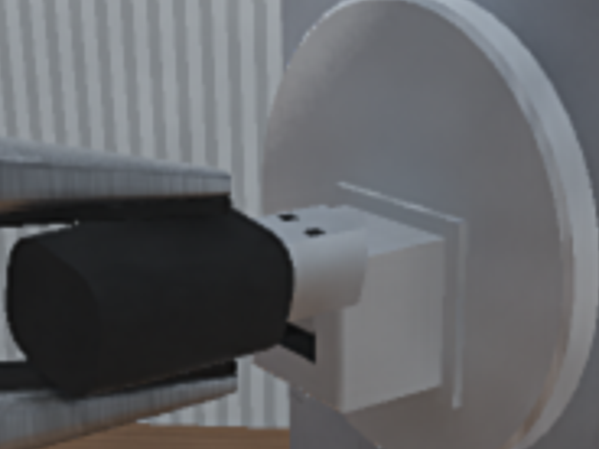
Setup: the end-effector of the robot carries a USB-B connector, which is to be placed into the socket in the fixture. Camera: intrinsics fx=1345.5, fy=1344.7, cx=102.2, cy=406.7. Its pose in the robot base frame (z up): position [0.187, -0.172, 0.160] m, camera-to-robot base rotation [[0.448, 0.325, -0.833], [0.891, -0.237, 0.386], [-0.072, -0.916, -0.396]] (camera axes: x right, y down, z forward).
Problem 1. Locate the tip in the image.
(338, 251)

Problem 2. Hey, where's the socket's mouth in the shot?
(291, 318)

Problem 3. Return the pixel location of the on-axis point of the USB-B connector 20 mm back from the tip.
(170, 289)

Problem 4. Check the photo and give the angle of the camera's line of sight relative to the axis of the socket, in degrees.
59

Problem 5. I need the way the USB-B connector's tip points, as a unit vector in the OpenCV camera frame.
[0.82, -0.23, 0.53]

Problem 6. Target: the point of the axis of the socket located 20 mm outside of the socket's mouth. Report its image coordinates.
(123, 360)

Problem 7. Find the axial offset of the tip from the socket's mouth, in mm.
2

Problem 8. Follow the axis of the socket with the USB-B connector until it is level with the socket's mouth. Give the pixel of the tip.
(356, 247)

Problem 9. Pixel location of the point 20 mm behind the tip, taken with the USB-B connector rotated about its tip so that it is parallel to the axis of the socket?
(152, 294)

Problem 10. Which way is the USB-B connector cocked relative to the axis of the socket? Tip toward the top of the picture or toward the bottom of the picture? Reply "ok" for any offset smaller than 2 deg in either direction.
ok

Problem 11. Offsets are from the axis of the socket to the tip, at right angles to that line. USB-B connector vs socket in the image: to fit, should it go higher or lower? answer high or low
low

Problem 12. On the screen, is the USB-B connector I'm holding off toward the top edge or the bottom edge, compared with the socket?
top

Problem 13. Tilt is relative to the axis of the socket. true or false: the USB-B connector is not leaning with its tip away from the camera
false

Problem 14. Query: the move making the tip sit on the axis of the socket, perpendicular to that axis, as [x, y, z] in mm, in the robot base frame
[-11.2, 0.0, -10.4]

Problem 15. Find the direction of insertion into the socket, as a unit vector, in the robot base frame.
[0.00, 1.00, 0.00]

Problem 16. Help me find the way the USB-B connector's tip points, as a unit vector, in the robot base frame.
[-0.15, 0.99, -0.06]

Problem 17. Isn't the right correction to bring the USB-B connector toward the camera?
No

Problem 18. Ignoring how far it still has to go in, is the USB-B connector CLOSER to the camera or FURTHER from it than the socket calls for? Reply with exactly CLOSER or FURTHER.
CLOSER

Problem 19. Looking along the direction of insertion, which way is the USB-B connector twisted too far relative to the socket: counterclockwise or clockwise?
clockwise

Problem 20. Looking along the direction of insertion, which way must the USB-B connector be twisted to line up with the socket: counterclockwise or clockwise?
counterclockwise
